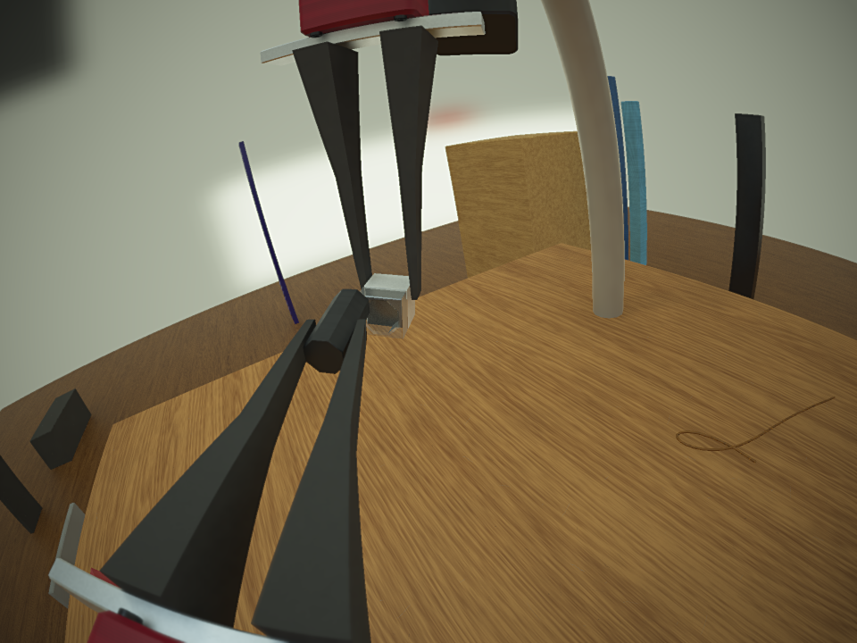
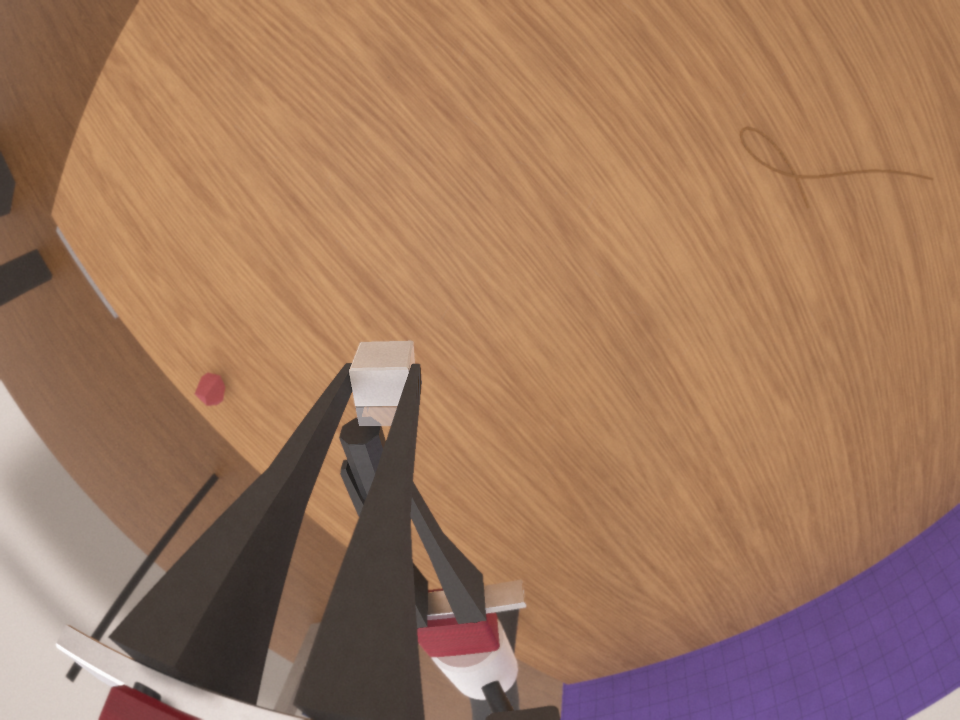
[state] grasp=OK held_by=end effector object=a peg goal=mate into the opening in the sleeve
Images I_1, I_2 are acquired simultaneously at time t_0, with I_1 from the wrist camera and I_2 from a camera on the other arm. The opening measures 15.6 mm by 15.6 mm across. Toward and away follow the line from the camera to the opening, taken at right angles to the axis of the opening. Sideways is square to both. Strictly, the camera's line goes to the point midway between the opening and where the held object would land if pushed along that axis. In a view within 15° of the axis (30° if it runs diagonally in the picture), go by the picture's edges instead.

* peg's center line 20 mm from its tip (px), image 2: (372, 467)
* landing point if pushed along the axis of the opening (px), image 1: (355, 300)
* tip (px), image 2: (359, 430)
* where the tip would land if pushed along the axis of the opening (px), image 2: (358, 422)
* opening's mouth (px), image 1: (379, 317)
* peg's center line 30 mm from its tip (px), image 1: (328, 347)
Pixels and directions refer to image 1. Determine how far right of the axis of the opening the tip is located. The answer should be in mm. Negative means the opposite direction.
-13.0
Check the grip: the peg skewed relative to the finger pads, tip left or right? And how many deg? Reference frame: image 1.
right, 7°
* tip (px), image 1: (352, 304)
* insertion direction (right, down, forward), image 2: [0.00, -0.87, -0.50]
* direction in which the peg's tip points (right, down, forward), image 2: [-0.07, -0.83, -0.55]
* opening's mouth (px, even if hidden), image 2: (389, 410)
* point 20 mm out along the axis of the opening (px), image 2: (395, 450)
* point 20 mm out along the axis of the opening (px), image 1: (364, 343)
